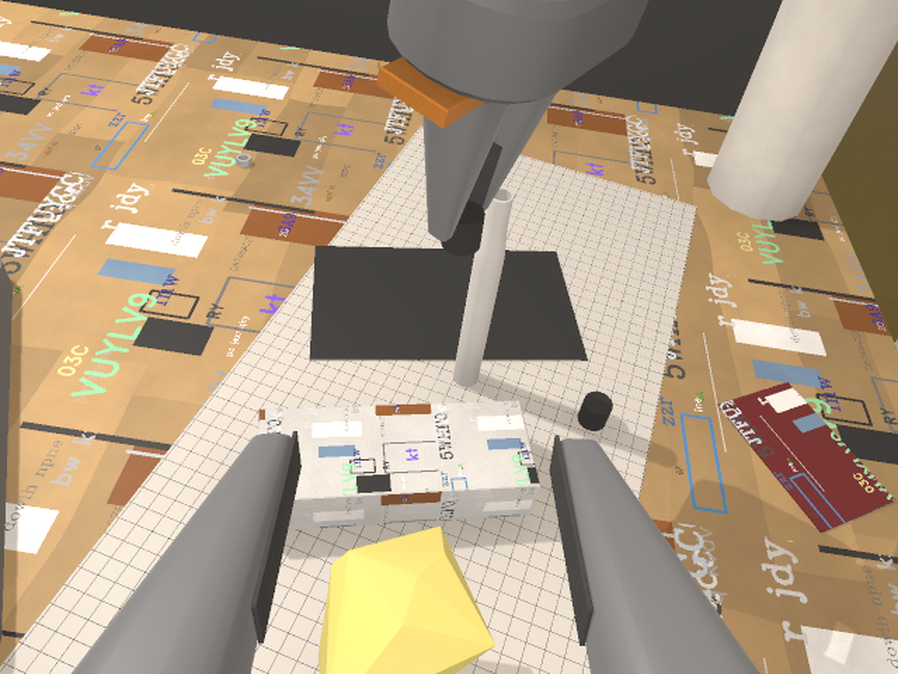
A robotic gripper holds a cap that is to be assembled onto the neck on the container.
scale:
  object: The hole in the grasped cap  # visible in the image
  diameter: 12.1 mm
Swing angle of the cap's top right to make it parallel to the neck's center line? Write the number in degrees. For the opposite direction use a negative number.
+1.2
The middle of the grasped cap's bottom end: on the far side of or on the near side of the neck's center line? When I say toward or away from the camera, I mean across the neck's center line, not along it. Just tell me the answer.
near side
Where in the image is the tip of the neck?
(501, 194)
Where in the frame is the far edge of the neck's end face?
(502, 187)
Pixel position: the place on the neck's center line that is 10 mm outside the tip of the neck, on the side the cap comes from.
(505, 175)
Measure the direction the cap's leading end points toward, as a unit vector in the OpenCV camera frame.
[-0.09, 0.69, 0.72]
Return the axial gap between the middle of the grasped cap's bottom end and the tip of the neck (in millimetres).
3.5 mm
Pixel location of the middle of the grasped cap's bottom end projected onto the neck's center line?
(503, 188)
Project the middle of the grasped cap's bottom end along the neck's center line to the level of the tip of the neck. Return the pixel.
(459, 250)
